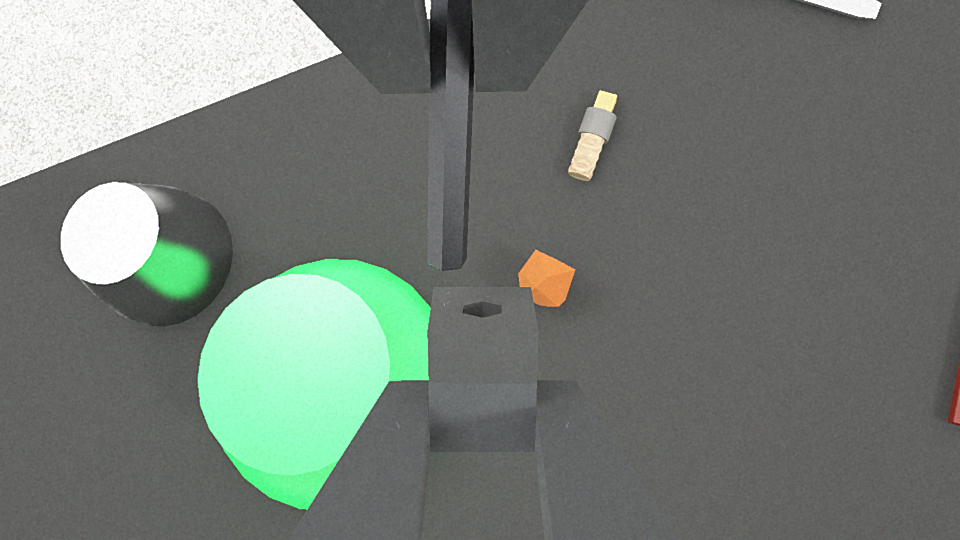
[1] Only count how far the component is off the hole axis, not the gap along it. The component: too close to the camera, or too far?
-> Too far
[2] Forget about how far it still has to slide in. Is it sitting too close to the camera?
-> No
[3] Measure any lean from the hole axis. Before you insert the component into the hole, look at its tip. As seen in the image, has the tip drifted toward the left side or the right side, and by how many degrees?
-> The left side, 2.3 degrees
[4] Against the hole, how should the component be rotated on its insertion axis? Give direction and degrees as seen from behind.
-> Anticlockwise 12.8°
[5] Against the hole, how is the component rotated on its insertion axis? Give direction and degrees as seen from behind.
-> Clockwise 12.8°
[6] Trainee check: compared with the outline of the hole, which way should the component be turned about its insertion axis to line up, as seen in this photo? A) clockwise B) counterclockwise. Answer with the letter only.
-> B
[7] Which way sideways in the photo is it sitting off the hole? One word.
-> left
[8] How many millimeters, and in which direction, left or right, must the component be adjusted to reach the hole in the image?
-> 6 mm, right
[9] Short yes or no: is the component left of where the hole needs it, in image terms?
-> Yes
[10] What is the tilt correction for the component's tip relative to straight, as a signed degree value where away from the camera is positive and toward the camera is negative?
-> -9.1°
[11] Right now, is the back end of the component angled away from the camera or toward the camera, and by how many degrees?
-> Toward the camera, 9.1 degrees
